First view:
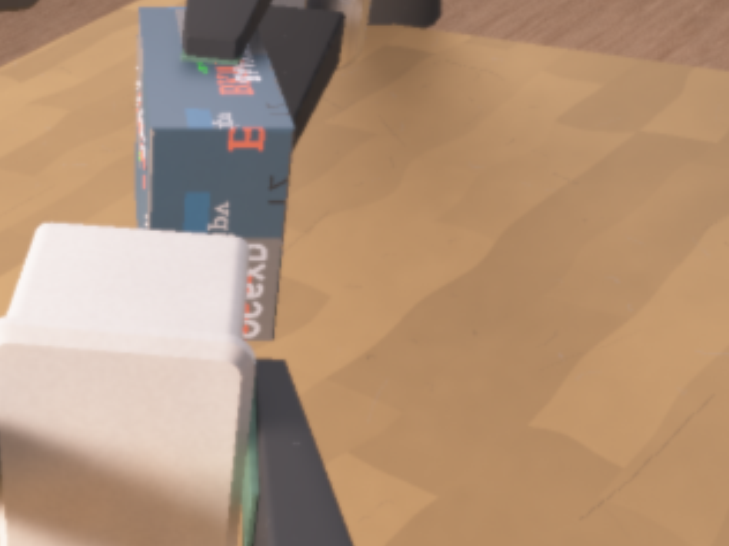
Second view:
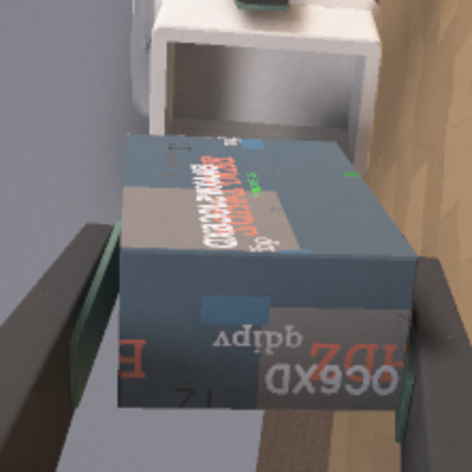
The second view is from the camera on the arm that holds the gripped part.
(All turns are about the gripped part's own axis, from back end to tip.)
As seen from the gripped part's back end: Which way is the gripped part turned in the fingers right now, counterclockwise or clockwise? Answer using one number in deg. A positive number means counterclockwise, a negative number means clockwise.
1
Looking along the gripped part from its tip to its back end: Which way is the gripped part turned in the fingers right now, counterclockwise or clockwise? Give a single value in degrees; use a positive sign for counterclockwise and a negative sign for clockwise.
-1
